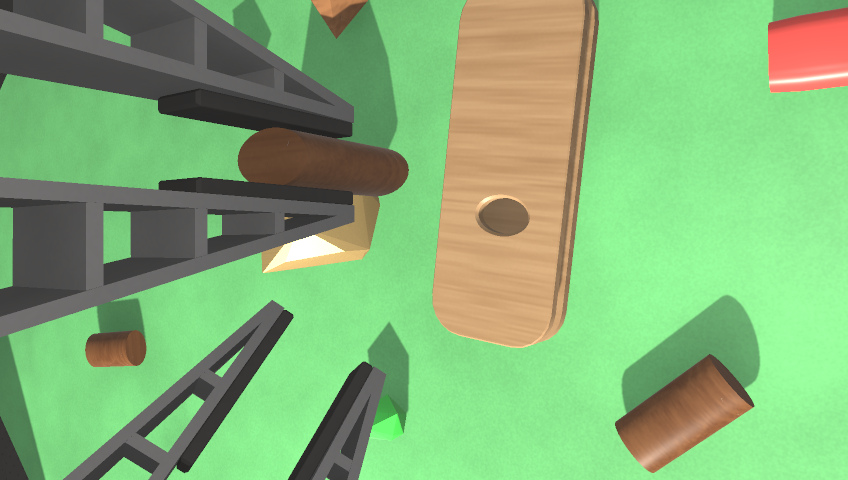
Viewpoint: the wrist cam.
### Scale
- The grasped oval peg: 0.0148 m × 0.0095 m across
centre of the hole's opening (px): [501, 215]
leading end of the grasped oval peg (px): [376, 172]
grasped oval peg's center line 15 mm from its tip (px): [328, 165]
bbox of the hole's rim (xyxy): [477, 197, 527, 233]
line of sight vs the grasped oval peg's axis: 35°
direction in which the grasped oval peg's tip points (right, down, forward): [0.50, 0.00, 0.86]
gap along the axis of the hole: 57.6 mm
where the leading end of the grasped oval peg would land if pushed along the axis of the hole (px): [504, 190]
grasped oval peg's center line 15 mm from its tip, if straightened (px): [326, 165]

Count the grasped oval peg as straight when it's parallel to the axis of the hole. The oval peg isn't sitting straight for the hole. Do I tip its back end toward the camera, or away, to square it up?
Away

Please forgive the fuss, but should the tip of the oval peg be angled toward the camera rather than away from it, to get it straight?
Yes

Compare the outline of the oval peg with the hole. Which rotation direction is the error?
Counterclockwise

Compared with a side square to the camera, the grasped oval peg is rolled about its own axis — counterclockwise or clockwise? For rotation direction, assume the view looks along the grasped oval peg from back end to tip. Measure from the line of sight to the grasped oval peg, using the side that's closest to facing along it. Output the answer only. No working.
counterclockwise
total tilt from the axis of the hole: 2°
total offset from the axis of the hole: 6.9 mm
